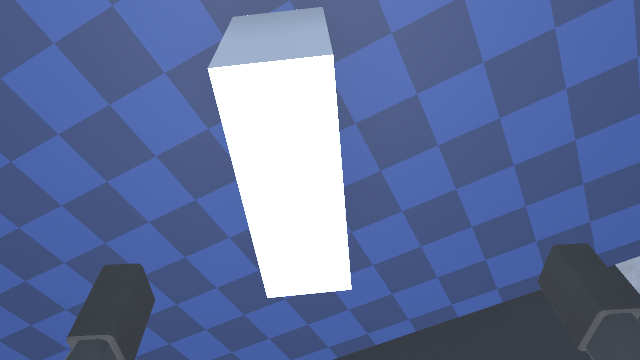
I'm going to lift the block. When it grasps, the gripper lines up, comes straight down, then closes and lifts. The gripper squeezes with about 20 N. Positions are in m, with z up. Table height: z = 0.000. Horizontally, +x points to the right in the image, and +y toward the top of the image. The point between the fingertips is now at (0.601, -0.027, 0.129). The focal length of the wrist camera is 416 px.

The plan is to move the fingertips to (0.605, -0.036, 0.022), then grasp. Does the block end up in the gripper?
Yes

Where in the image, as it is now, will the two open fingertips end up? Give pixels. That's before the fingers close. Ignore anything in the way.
(225, 123) and (440, 115)

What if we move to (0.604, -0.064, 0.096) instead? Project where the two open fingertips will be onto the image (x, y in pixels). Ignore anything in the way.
(203, 280) and (479, 267)

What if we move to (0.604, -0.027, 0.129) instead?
(160, 282) and (552, 263)

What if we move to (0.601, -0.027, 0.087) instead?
(184, 188) and (486, 176)
